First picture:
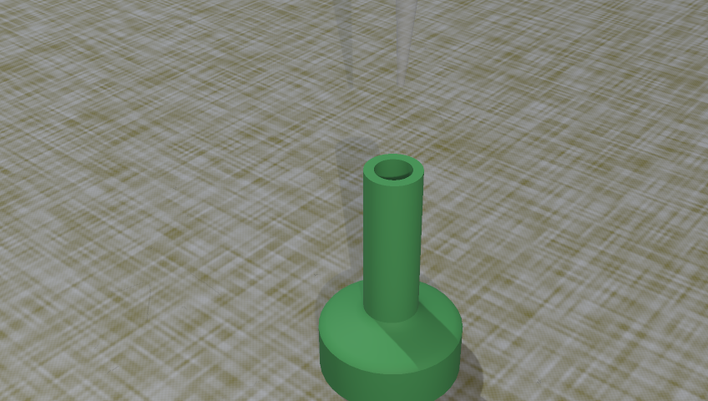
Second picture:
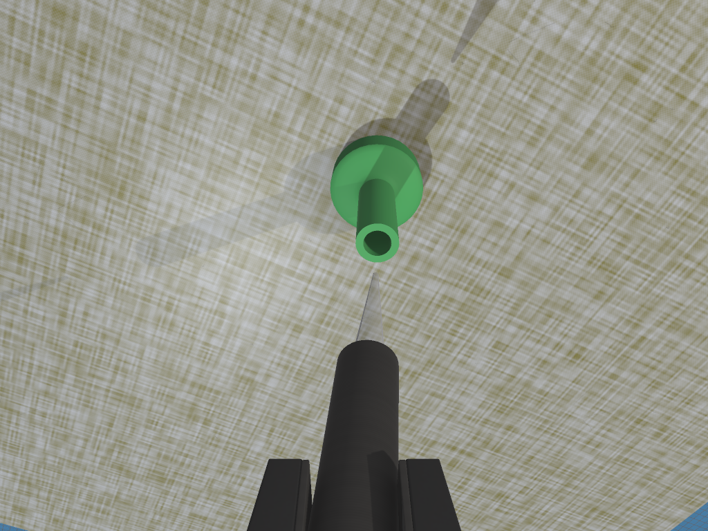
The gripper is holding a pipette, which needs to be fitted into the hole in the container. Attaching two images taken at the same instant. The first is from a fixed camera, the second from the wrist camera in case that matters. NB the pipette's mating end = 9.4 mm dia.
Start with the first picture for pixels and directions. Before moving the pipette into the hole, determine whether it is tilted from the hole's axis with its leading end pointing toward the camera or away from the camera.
toward
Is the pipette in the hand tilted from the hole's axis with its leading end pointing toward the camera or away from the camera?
toward
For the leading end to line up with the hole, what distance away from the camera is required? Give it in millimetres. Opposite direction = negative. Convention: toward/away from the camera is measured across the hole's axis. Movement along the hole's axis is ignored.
-1
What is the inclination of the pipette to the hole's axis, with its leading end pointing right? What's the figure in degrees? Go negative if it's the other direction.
-3
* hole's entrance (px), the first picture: (393, 169)
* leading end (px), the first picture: (400, 85)
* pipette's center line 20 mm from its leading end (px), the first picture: (405, 15)
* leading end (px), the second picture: (375, 274)
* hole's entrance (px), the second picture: (377, 243)
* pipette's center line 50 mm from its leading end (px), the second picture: (367, 363)
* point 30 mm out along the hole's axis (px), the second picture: (377, 282)
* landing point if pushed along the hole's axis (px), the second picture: (375, 240)
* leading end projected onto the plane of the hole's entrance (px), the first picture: (398, 168)
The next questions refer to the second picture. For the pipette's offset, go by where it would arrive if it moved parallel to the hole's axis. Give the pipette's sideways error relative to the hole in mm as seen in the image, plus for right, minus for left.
-1 mm
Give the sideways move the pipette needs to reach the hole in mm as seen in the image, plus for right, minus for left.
+1 mm
